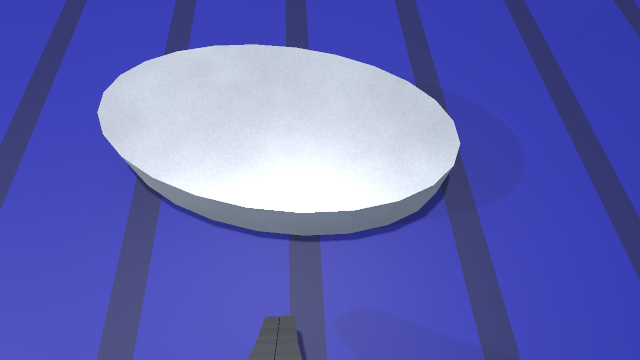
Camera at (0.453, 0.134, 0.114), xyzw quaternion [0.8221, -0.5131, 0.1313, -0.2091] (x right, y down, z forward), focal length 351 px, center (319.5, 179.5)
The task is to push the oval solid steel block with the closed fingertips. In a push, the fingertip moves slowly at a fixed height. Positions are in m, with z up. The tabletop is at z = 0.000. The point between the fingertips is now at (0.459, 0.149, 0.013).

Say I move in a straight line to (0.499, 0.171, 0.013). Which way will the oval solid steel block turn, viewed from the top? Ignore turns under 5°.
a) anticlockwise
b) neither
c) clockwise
b
